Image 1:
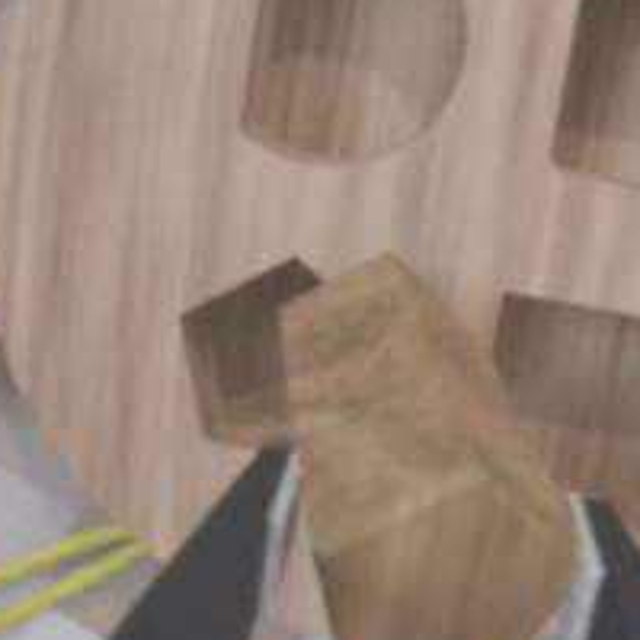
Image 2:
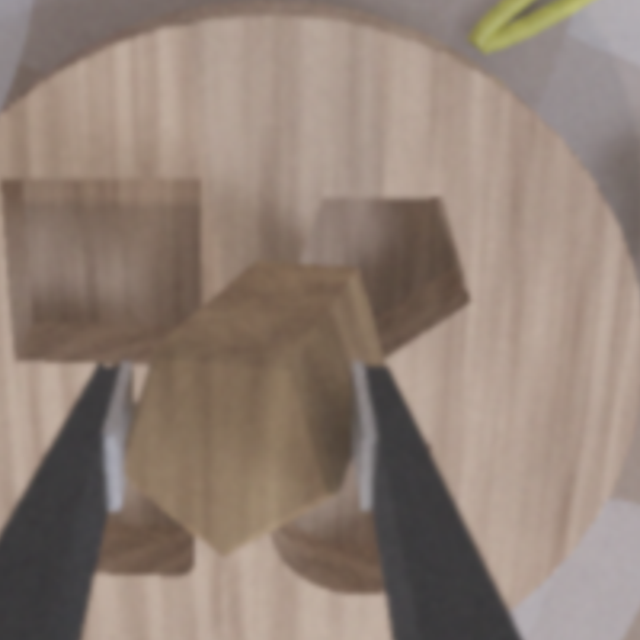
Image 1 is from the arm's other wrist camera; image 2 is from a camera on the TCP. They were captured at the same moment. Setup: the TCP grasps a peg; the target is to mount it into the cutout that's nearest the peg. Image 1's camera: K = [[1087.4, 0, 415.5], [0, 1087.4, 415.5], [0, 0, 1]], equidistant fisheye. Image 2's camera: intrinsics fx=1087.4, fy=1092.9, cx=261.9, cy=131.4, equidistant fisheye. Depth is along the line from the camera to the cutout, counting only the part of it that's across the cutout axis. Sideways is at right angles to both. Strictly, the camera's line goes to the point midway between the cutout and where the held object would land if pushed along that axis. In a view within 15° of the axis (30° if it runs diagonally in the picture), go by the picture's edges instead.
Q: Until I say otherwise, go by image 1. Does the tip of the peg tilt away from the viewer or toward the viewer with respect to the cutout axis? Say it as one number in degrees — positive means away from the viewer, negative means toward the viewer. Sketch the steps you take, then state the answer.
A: Tip at (371, 343)
50 mm back along its center line: (423, 515)
If it were straight, that would be at (348, 446)
The difference has a component of 44.7 px away from the viewer
At about 7.57 px/mm, that's 44.7 / 7.57 = 5.9 mm
Its back end leans asin(5.9 / 50) = 7° that way, so its tip points toward the viewer
So: -7

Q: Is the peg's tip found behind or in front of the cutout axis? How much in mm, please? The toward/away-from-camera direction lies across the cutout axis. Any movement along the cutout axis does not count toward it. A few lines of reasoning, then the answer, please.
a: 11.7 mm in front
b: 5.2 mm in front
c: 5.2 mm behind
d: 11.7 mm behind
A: Image 1: tip at (371, 343), cutout at (280, 367)
Image 2: tip at (305, 331), cutout at (380, 274)
Let g be the gap along the axis, d the offset away from image 1's camera, and s the offset to the right in image 1
s ≈ 13.1 mm
In image 1 it looks -10.3 mm out along the axis: 0.3 g + 0.95 d - 0.11 s = -10.3
In image 2 it looks 6.8 mm out along the axis: 0.38 g - 0.82 d - 0.43 s = 6.8
Solving: g = 7.5 mm, d = -11.7 mm
So: a

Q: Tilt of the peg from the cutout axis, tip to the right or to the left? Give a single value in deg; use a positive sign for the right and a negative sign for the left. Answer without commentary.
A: -14
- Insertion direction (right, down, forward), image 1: [0.02, -0.31, 0.95]
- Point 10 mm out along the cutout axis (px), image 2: (385, 293)
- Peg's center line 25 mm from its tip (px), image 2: (280, 367)
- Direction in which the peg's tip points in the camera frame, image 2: [0.21, -0.07, 0.97]
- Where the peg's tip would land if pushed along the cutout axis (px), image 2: (304, 316)
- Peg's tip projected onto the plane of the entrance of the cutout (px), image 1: (374, 332)
